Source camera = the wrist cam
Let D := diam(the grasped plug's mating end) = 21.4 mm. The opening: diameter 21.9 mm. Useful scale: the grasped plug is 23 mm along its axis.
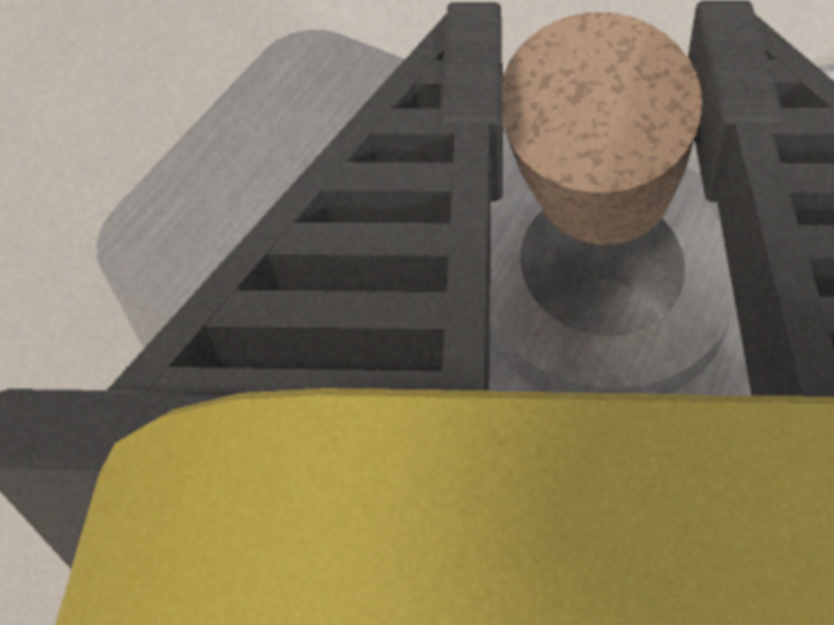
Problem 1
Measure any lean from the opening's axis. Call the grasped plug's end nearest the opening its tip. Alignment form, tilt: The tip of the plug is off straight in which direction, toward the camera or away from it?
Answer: The tip is off straight by 14° away from the camera.
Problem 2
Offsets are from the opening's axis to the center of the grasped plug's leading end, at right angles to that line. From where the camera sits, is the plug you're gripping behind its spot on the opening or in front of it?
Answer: Behind
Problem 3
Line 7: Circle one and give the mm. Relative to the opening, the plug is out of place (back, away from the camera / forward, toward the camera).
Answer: Back, away from the camera, 6.5 mm
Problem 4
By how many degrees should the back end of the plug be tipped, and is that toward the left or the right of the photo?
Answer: 3°, toward the right.
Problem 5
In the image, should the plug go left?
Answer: No
